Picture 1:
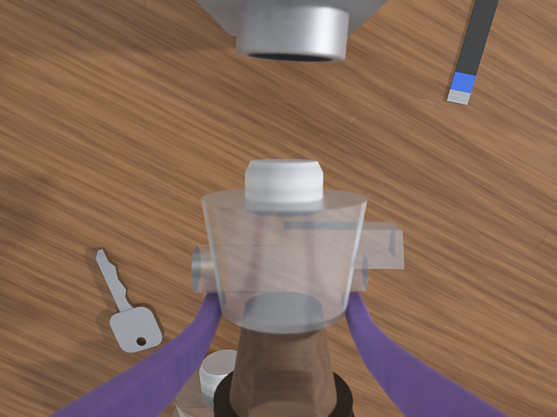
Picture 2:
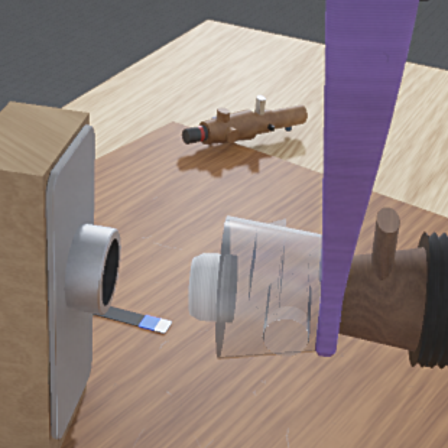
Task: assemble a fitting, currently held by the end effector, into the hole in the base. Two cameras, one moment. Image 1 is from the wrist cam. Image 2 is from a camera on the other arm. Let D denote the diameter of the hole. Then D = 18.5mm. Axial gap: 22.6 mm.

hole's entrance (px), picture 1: (290, 57)
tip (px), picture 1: (284, 160)
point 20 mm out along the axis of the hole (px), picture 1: (284, 149)
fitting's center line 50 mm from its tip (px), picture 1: (283, 362)
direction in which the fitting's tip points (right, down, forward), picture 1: [0.00, -0.99, -0.16]
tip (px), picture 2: (192, 286)
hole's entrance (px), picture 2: (110, 272)
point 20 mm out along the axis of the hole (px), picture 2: (182, 284)
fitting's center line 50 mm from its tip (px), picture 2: (383, 297)
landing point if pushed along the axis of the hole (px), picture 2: (110, 273)
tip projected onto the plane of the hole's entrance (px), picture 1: (290, 57)
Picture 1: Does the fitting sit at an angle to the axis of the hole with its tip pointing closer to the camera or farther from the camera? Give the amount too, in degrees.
farther, 5.2 degrees
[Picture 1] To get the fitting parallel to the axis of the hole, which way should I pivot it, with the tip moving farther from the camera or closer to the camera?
closer
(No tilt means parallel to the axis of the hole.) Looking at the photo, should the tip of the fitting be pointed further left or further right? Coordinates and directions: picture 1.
It should be pointed further right.
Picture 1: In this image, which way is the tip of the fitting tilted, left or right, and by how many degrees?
Left, 3.2 degrees
